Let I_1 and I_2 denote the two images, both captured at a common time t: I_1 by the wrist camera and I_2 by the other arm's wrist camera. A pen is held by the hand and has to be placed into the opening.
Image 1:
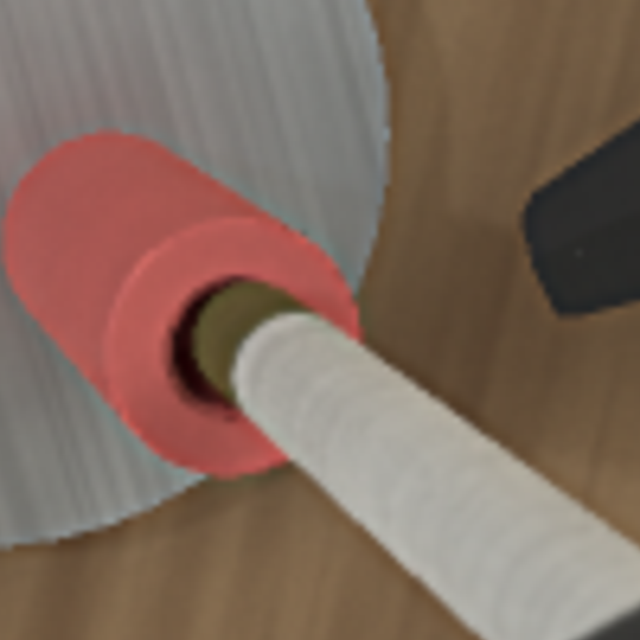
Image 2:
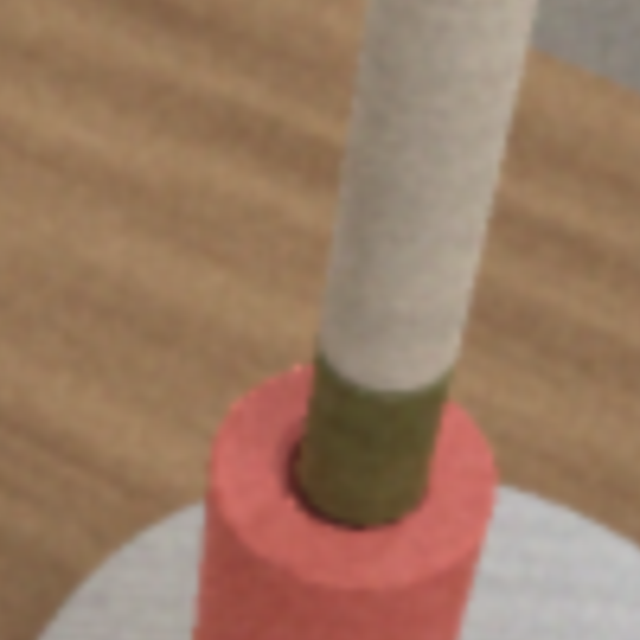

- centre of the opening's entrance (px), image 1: (235, 349)
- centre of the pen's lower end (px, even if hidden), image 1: (249, 336)
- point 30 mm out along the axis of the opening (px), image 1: (336, 437)
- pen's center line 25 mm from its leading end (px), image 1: (333, 407)
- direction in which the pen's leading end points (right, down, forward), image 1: [-0.38, -0.30, 0.88]
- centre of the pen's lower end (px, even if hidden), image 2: (361, 481)
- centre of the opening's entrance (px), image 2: (353, 468)
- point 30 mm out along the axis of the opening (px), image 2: (412, 136)
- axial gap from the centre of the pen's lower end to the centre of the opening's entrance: 0.2 mm
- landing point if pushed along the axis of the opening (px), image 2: (361, 483)
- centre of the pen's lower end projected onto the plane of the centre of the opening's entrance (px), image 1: (248, 336)
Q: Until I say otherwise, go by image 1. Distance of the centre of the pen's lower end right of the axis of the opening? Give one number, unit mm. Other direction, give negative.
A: +1.1
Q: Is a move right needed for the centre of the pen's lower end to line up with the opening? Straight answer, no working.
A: no
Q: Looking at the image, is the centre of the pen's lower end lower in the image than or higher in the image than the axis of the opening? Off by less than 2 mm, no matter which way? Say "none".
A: none
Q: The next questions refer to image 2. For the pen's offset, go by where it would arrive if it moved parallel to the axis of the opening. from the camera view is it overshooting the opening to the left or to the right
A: to the right
